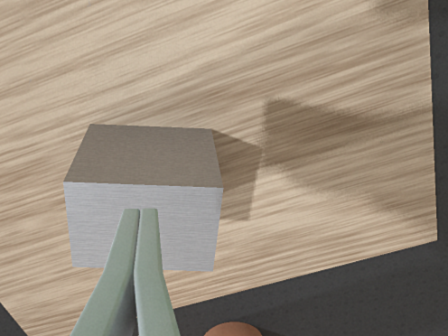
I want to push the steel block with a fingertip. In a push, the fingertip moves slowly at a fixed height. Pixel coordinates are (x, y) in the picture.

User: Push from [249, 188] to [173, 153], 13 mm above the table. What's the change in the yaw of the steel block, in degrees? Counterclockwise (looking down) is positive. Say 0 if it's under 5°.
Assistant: 14

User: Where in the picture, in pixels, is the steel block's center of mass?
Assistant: [147, 192]
